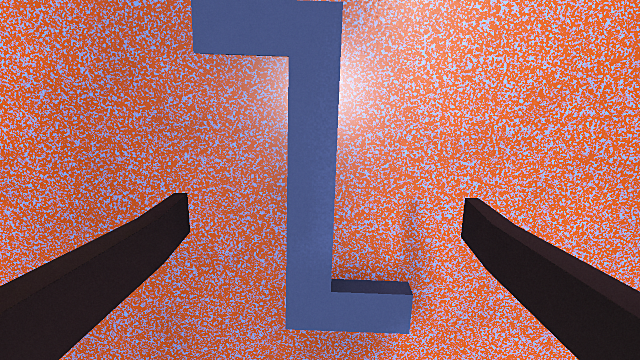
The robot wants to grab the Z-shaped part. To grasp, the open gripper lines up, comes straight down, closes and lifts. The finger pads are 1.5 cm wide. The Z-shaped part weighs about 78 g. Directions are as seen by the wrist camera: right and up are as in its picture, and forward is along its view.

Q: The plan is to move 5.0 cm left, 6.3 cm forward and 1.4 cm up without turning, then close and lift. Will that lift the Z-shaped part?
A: No.
